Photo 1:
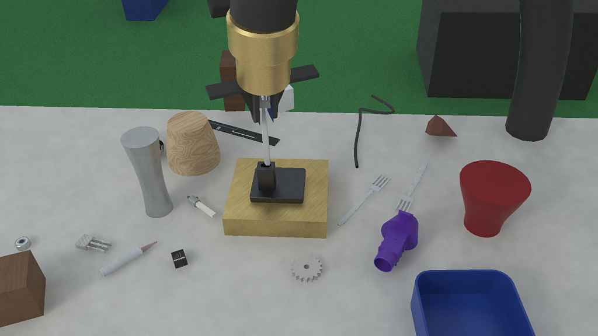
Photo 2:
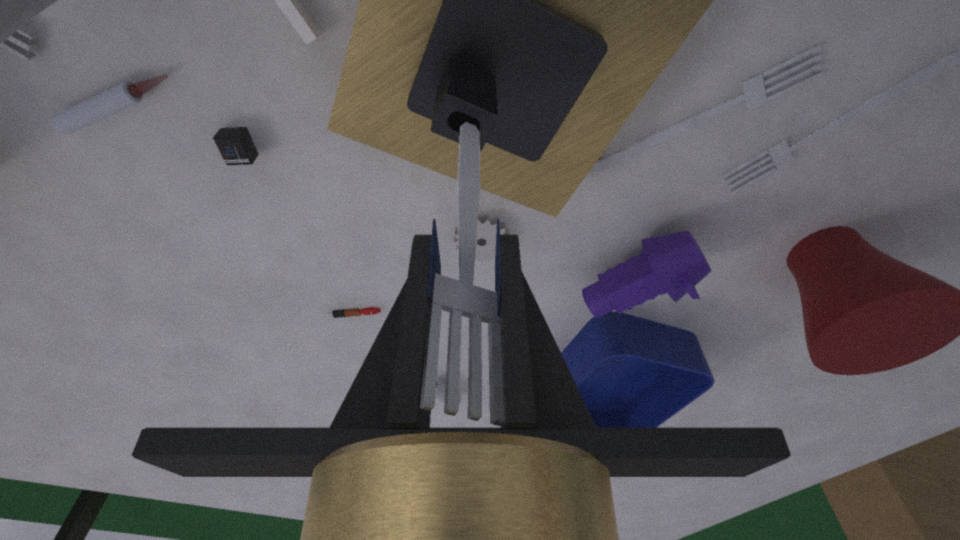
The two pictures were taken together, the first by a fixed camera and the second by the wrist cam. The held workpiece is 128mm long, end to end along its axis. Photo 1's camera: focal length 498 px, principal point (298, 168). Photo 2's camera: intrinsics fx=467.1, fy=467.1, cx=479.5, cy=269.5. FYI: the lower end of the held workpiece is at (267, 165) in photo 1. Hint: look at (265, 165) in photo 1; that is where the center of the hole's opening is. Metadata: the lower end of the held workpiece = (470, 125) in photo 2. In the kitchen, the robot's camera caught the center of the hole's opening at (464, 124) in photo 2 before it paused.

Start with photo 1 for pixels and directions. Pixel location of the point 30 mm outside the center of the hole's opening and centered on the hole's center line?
(264, 147)
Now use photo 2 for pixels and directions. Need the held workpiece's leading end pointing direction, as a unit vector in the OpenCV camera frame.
[0.00, -0.70, 0.72]
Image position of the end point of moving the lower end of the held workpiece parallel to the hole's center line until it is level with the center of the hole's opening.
(470, 125)
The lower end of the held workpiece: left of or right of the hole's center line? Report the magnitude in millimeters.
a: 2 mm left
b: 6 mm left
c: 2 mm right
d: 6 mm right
c
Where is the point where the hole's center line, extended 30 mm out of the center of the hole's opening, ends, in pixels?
(462, 164)
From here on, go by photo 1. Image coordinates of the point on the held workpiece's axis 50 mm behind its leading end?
(265, 134)
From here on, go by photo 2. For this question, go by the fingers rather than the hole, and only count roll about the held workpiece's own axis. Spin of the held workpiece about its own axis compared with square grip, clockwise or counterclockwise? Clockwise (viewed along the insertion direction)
Clockwise
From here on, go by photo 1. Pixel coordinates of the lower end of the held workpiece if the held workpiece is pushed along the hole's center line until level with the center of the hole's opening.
(267, 165)
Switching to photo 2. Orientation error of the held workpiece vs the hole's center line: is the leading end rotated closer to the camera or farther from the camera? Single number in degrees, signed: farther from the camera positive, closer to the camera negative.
0
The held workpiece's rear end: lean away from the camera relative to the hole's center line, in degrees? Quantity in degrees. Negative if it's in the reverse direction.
0
